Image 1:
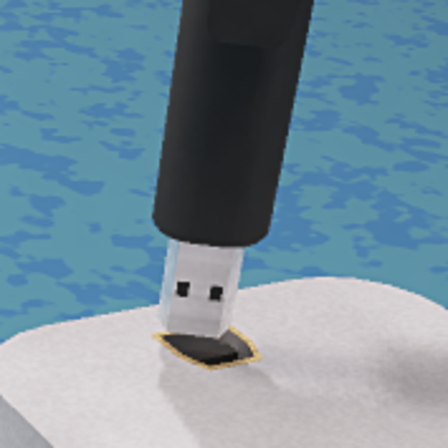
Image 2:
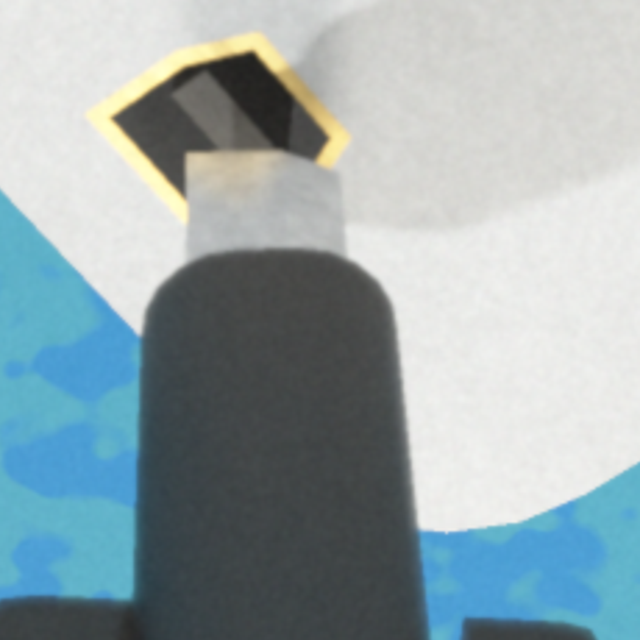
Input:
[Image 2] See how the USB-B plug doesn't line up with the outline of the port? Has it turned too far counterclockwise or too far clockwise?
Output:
clockwise
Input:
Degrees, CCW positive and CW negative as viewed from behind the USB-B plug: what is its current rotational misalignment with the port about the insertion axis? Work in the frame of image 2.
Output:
-38°
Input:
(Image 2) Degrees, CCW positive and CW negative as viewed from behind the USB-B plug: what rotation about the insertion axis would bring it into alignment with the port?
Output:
38°
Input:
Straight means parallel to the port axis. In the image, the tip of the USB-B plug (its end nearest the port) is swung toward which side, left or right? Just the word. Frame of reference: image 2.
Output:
left
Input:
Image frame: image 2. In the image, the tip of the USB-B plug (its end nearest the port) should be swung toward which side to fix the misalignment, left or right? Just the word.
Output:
right
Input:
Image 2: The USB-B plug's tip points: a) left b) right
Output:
a
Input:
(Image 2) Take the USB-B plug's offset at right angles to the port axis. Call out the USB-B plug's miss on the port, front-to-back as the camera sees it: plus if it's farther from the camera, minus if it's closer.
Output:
+2.2 mm
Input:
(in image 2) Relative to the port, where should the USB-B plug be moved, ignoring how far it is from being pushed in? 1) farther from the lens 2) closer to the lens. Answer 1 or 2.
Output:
2
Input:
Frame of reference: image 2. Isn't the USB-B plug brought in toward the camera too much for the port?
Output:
No
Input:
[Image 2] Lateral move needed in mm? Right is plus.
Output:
-2.2 mm
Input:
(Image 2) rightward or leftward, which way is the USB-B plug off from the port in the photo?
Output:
rightward
